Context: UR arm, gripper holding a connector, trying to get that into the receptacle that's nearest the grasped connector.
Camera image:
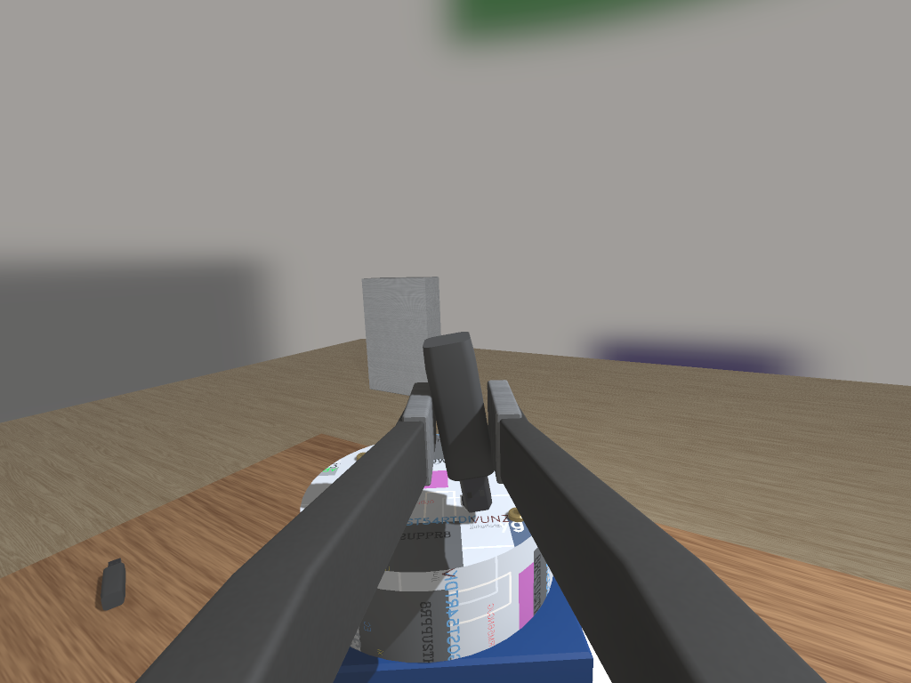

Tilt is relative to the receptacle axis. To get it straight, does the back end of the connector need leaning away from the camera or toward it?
Away from the camera
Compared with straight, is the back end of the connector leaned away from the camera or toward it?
Toward the camera
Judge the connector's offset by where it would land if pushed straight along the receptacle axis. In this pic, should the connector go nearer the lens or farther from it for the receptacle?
Farther
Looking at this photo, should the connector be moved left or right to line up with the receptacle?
It should be moved left.
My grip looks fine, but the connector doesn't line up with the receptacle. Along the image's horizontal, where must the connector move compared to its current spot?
To the left of it.
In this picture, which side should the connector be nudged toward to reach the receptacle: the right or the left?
It should be nudged toward the left.
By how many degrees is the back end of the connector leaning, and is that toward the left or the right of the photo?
8.5°, toward the left.
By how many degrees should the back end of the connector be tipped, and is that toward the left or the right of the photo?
8.5°, toward the right.
